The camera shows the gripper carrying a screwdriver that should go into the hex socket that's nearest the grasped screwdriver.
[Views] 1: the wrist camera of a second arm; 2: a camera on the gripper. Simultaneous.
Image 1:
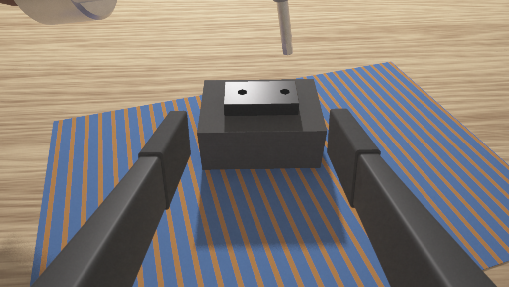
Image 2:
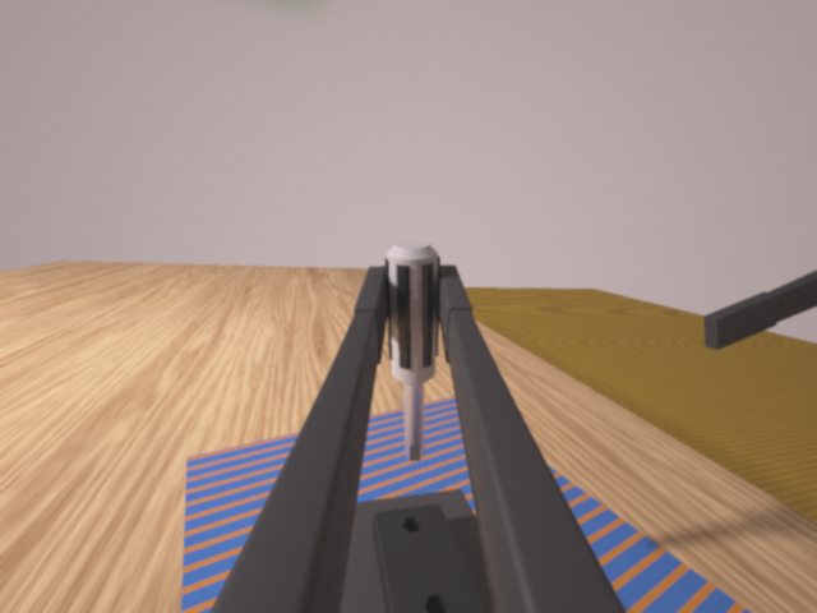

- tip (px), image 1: [288, 53]
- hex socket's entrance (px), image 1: [284, 91]
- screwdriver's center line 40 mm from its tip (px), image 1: [282, 3]
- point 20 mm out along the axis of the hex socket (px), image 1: [286, 72]
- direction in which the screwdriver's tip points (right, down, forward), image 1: [0.16, 0.79, 0.59]
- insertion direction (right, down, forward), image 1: [0.00, 0.73, 0.68]
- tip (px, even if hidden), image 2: [414, 455]
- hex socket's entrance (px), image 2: [412, 524]
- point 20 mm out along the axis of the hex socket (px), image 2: [414, 488]
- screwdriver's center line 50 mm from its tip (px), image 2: [413, 361]
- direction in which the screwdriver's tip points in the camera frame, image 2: [0.02, 0.92, 0.38]
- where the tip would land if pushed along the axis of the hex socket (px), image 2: [409, 524]
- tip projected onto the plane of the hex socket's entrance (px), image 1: [285, 90]
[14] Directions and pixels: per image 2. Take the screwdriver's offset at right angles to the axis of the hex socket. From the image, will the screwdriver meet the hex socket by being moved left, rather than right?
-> No
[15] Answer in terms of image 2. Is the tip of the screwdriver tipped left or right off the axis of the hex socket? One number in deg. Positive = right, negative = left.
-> +3.7
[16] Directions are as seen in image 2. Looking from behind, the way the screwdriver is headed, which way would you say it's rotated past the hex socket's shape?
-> Clockwise.
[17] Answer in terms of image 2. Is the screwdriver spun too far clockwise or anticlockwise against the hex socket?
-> clockwise
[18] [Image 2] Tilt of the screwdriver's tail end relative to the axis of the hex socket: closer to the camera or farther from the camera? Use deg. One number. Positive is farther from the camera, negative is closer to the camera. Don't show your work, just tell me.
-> -11.0
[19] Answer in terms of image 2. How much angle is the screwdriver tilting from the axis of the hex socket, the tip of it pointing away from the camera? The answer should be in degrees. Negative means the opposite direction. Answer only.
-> +11.0
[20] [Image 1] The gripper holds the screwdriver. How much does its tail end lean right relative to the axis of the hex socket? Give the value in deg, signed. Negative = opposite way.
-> -10.1
